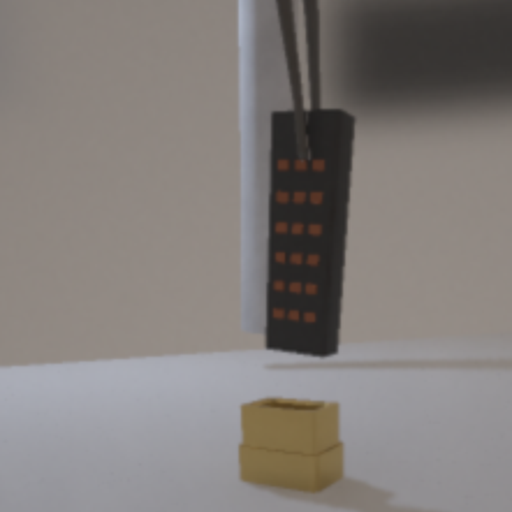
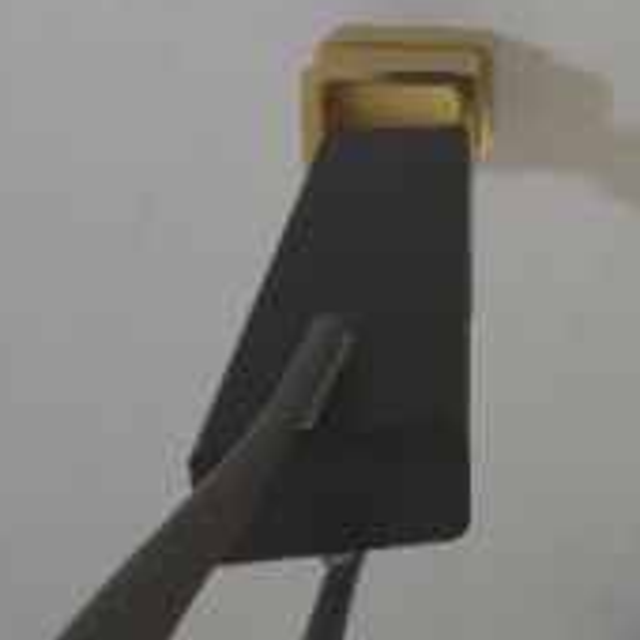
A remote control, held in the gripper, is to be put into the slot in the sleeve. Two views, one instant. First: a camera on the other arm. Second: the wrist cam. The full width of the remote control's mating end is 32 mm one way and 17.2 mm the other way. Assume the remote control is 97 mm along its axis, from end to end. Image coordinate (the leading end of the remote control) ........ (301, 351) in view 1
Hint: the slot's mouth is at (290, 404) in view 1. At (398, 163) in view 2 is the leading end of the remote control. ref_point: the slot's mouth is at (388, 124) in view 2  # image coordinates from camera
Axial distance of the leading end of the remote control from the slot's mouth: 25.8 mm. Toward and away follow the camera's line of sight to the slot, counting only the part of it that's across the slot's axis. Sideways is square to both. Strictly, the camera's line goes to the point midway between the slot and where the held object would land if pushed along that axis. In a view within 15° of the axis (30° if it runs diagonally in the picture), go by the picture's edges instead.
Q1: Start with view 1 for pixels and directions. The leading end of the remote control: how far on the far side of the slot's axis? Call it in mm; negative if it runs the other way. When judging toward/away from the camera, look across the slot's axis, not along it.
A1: -3.4
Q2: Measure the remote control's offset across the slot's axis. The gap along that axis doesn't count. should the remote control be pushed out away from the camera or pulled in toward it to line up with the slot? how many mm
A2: pushed out away from the camera, 3.4 mm
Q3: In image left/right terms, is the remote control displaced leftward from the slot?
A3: No
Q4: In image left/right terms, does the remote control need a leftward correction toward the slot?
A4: Yes
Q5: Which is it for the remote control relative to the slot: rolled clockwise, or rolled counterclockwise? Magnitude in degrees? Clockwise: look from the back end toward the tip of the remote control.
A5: counterclockwise, 2.0°
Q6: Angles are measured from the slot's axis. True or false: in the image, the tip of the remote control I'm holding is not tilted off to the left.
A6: False
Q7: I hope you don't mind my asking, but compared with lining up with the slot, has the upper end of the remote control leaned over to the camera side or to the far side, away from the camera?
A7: Camera side
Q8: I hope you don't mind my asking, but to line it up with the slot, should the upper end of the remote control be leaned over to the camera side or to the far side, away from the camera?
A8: Far side
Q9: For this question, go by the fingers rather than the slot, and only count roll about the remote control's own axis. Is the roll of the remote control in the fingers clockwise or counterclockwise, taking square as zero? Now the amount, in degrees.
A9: clockwise, 10.6°
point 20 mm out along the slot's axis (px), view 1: (289, 362)
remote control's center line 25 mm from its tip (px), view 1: (304, 296)
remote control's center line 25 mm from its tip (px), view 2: (387, 216)
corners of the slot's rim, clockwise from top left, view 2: (318, 85), (457, 89), (457, 162), (320, 159)
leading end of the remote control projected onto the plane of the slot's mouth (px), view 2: (417, 123)
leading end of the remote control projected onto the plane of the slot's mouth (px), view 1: (302, 405)
